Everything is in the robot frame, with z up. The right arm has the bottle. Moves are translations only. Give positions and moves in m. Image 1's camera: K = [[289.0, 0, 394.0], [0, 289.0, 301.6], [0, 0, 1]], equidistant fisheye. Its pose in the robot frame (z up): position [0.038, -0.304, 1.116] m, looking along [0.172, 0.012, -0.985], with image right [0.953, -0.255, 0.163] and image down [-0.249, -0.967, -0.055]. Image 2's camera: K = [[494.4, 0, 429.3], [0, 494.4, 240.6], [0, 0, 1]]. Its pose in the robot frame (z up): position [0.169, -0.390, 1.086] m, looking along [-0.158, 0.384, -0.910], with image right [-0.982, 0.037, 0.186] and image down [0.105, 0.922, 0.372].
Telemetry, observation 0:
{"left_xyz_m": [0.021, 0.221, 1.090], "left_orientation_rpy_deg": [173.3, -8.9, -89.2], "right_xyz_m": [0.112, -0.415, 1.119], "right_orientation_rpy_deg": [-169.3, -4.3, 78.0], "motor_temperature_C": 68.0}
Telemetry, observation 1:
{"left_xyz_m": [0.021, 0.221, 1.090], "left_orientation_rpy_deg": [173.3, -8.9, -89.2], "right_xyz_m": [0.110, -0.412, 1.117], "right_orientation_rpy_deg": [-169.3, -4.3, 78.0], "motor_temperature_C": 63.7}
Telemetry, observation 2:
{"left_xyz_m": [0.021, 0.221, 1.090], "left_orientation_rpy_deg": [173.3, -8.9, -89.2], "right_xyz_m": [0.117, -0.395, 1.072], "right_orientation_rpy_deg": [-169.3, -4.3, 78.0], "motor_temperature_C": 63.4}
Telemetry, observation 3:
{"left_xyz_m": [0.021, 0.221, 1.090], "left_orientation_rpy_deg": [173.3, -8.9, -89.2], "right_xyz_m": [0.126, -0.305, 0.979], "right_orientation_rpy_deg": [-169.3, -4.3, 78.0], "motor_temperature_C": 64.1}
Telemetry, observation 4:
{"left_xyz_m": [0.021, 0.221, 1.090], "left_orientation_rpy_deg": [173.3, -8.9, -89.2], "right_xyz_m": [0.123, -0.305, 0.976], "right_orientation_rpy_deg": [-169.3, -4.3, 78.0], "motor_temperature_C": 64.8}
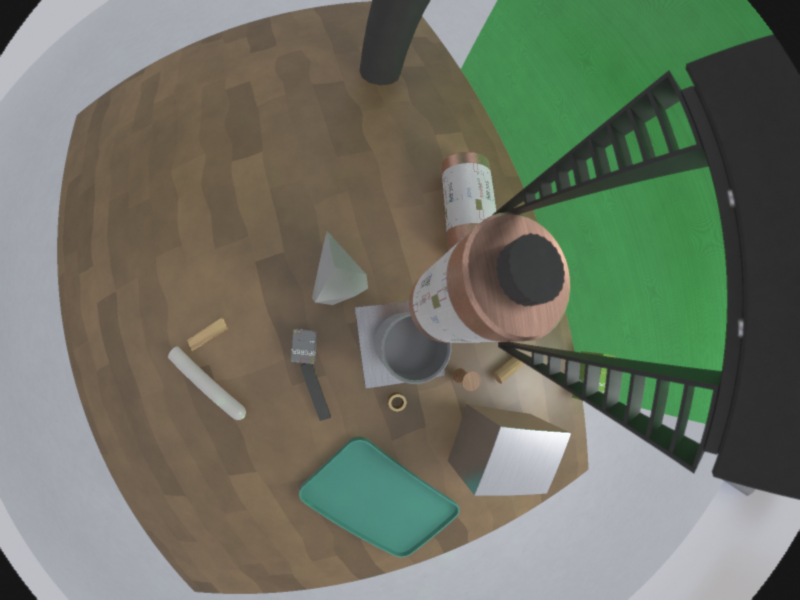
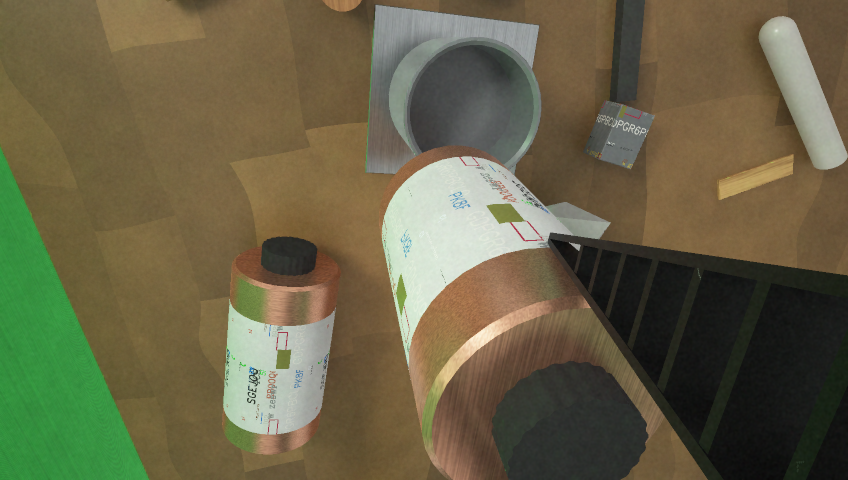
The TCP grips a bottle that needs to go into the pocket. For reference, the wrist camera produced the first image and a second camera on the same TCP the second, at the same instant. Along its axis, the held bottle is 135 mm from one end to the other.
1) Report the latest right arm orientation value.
[-169.3, -4.3, 78.0]
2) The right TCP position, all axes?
[0.123, -0.305, 0.976]
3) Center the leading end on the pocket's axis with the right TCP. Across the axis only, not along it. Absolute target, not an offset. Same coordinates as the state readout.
[0.099, -0.342, 0.976]
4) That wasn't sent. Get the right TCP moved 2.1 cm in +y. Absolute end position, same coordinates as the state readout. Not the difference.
[0.123, -0.284, 0.976]
